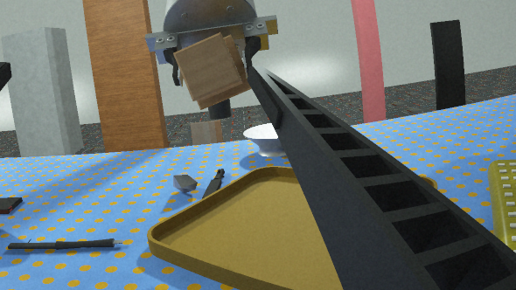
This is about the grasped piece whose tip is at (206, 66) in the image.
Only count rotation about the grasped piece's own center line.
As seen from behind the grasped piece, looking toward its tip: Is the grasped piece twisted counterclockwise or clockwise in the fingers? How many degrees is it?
16° clockwise
